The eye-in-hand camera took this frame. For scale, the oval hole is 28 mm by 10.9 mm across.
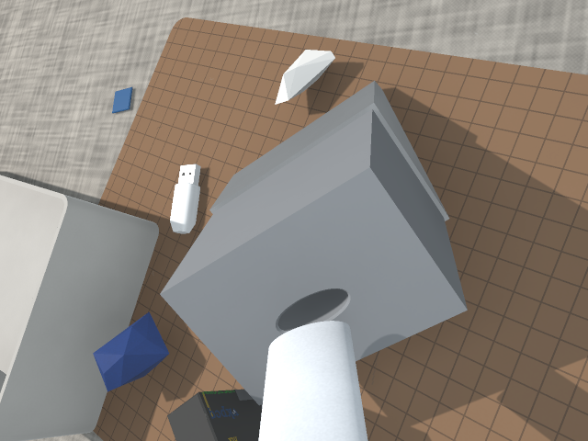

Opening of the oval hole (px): (312, 312)
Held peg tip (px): (309, 338)
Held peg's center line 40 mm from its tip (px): (310, 424)
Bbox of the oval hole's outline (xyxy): [277, 290, 348, 332]
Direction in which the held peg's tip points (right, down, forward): [0.02, -0.33, 0.94]
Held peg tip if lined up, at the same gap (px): (309, 327)
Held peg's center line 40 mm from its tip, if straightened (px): (291, 436)
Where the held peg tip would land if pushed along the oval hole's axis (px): (312, 322)
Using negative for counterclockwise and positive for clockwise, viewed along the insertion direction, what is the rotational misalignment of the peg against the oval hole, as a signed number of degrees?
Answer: +16°
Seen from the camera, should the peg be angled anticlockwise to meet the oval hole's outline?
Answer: Yes
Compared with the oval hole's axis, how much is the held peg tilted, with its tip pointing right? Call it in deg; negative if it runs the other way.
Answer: -6
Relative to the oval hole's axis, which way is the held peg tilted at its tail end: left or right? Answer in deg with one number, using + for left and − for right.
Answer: -6
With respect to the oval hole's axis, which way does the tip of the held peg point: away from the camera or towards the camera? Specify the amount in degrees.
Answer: Away, 7°
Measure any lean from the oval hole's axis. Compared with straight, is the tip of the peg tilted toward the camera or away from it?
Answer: The tip is tilted 7° away from the camera.
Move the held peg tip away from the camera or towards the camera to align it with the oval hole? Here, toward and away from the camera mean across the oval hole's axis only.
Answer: Towards
